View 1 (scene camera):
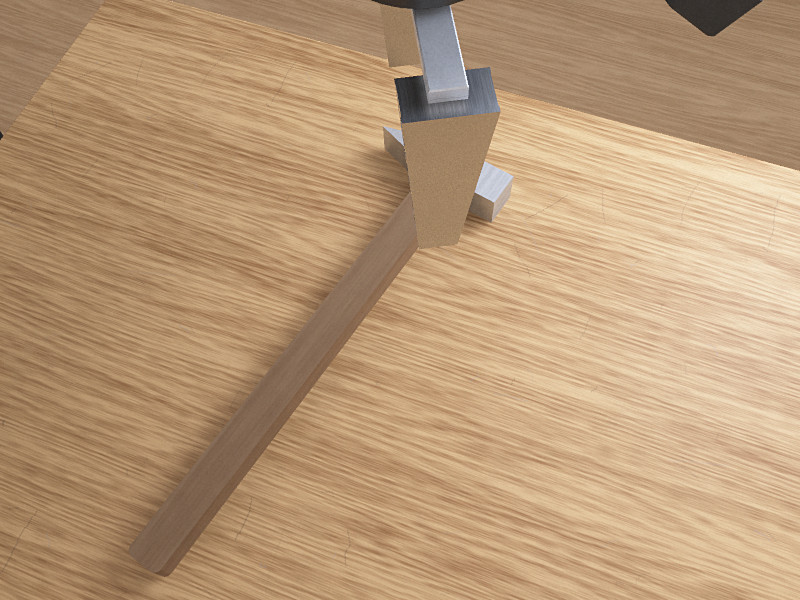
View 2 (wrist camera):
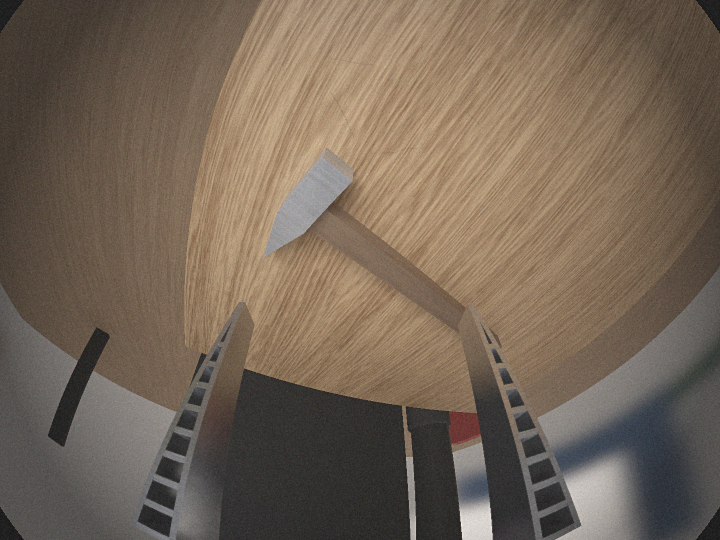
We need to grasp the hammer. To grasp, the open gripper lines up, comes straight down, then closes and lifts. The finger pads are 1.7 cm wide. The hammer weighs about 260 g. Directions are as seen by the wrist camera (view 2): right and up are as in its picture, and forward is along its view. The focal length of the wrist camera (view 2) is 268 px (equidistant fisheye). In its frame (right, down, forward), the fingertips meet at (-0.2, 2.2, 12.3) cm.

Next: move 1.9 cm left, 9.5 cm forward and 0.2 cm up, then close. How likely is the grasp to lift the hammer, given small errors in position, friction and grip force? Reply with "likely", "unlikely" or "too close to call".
unlikely

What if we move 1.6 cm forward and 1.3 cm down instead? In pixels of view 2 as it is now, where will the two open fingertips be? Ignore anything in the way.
(262, 333) and (451, 334)

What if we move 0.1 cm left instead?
(248, 313) and (461, 315)

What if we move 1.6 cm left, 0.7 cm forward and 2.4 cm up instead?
(227, 265) and (429, 266)
